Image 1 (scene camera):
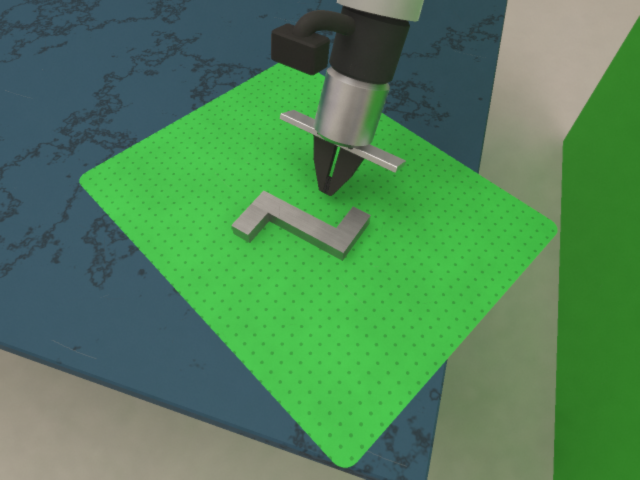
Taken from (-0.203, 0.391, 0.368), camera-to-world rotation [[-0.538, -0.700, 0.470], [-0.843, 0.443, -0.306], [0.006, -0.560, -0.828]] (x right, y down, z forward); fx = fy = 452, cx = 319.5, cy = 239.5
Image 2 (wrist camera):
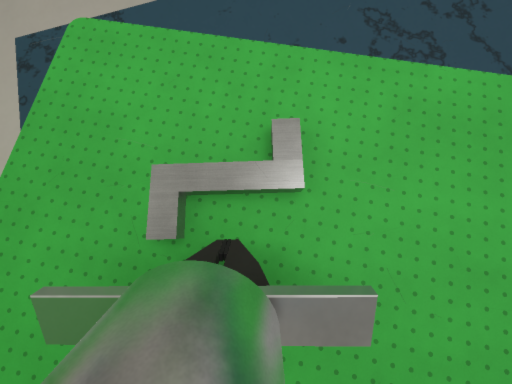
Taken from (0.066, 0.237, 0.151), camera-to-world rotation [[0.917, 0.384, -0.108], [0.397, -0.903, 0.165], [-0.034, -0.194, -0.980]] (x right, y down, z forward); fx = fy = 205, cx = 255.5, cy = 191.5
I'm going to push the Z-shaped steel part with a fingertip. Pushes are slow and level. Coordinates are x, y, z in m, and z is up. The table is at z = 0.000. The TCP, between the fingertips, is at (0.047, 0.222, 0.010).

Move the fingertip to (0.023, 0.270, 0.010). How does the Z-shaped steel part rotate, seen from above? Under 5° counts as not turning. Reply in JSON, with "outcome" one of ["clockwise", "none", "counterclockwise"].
{"outcome": "none"}

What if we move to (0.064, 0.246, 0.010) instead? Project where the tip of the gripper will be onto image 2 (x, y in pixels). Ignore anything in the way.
(266, 219)

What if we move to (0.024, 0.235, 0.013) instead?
(206, 210)
